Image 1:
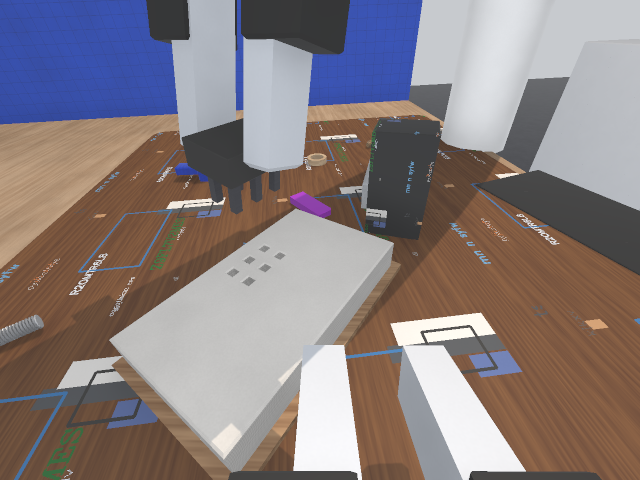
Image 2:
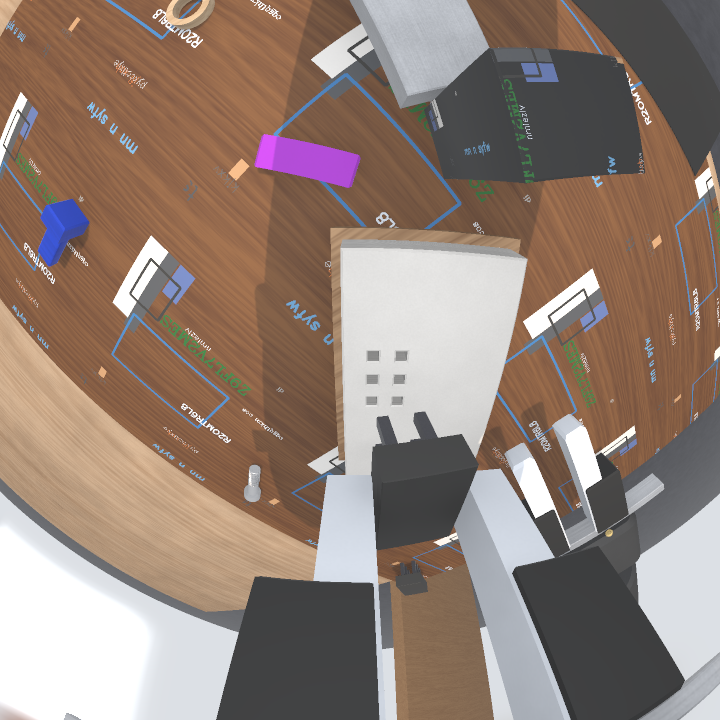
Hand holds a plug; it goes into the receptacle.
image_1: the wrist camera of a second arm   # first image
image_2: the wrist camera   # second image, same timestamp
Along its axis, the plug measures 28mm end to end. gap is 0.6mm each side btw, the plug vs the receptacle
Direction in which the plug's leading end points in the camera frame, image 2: [-0.16, -0.51, 0.85]
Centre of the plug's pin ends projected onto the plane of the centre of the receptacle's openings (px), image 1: [261, 261]
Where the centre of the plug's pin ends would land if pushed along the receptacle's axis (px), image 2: [388, 376]
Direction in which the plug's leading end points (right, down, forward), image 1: [-0.10, 0.74, 0.67]
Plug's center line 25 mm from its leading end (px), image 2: [418, 505]
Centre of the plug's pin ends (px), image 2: [397, 445]
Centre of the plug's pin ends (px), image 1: [247, 194]
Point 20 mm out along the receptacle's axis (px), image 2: [389, 409]
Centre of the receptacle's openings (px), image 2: [386, 380]
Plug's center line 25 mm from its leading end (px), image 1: [242, 142]
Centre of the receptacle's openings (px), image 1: [257, 262]
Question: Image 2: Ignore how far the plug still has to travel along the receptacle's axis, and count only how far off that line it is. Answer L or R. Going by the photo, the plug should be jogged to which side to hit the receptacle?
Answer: L
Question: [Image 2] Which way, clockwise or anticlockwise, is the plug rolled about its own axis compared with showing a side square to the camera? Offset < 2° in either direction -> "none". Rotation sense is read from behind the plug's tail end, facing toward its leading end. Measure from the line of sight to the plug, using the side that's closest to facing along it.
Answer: Clockwise
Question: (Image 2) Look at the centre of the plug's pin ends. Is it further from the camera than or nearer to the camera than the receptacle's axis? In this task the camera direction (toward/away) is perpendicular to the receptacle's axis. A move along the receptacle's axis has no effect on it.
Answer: Nearer
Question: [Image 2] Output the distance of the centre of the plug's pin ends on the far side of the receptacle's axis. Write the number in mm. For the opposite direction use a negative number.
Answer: -2.1
